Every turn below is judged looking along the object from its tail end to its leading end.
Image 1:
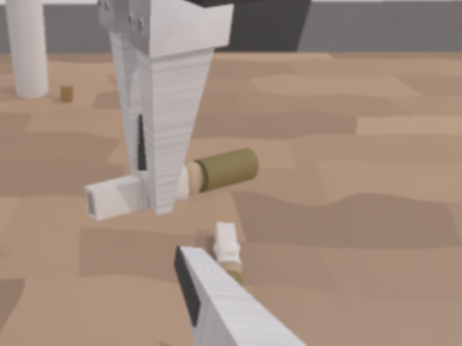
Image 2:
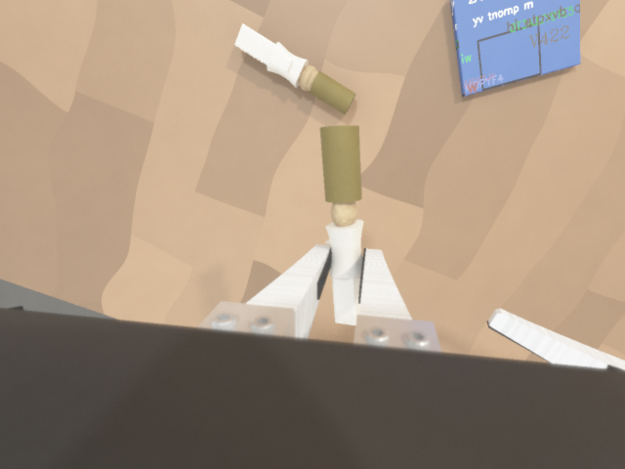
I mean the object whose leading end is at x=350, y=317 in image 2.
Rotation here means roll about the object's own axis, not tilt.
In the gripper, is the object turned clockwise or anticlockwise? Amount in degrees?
clockwise, 16.3 degrees
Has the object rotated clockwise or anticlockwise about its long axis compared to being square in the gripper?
clockwise
